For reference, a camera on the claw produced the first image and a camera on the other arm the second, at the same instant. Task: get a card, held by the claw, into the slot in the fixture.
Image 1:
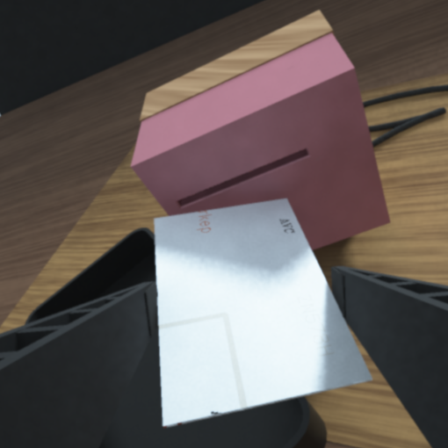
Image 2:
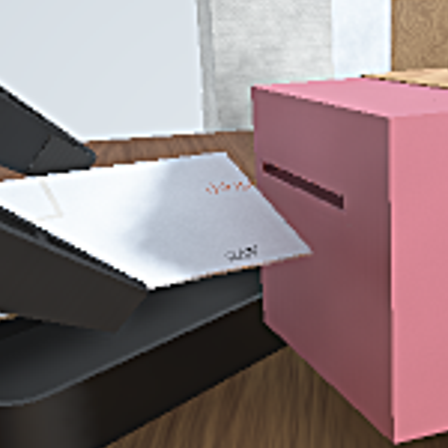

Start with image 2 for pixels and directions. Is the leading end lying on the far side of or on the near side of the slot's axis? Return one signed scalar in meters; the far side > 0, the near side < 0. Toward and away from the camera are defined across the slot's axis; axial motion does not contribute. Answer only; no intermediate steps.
0.0123
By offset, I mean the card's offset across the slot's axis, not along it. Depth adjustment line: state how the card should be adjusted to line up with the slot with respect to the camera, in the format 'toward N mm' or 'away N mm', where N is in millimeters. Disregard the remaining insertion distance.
toward 12.3 mm
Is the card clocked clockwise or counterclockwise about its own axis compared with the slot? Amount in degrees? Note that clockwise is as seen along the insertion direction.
clockwise, 21 degrees
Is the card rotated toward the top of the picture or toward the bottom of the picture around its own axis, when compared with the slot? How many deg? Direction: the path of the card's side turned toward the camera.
down, 21 degrees
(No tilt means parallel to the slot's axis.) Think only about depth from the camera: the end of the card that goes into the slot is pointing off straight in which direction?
Away from the camera
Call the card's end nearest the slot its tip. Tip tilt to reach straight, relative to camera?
8° toward the camera.
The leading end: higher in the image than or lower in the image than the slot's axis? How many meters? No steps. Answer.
lower, 0.0029 m
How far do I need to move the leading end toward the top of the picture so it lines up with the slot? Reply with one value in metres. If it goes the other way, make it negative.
0.0029
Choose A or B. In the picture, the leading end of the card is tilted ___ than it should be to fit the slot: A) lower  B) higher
B
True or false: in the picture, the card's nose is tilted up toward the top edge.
True
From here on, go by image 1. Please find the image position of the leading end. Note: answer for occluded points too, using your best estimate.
(222, 208)
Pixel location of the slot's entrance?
(241, 179)
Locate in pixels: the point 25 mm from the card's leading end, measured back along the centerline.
(232, 248)
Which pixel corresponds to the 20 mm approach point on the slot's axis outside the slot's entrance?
(243, 211)
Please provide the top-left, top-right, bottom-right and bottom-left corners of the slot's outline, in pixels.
(177, 202), (306, 149), (308, 155), (181, 207)
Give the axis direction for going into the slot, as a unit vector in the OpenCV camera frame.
[-0.10, -0.72, 0.69]
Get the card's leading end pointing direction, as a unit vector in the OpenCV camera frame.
[-0.22, -0.67, 0.71]
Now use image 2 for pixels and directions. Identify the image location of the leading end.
(265, 199)
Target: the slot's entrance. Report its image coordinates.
(298, 183)
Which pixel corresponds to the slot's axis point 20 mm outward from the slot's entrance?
(227, 193)
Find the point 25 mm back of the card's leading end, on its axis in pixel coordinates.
(181, 213)
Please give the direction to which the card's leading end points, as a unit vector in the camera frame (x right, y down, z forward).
[0.87, -0.17, 0.47]
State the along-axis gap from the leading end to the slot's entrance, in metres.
0.0057 m
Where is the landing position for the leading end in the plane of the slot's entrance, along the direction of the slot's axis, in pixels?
(284, 196)
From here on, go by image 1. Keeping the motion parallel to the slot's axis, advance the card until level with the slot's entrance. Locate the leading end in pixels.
(221, 200)
